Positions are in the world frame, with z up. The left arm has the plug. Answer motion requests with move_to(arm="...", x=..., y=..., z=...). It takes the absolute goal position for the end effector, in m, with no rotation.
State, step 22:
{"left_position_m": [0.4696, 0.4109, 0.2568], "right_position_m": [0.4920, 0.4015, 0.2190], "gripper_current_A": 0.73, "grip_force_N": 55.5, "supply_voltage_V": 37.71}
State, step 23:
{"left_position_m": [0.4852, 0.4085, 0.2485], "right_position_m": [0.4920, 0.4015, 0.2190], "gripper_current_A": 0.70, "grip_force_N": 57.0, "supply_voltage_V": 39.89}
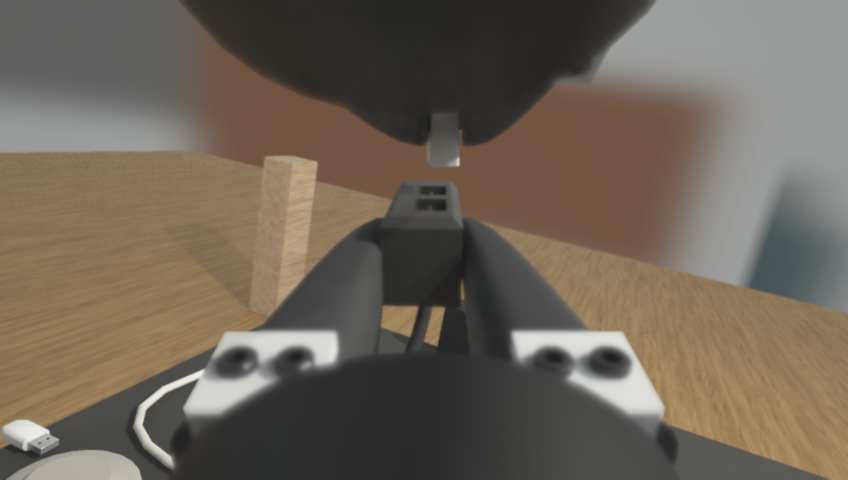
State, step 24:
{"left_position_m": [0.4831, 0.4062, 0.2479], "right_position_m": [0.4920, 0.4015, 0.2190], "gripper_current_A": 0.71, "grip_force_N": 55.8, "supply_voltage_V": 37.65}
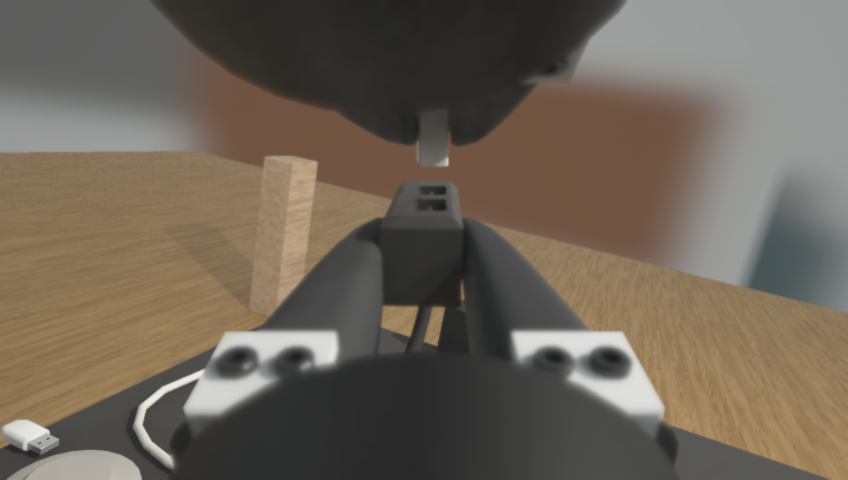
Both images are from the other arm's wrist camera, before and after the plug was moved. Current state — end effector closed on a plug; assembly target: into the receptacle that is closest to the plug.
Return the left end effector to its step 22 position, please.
move_to(arm="left", x=0.4696, y=0.4109, z=0.2568)
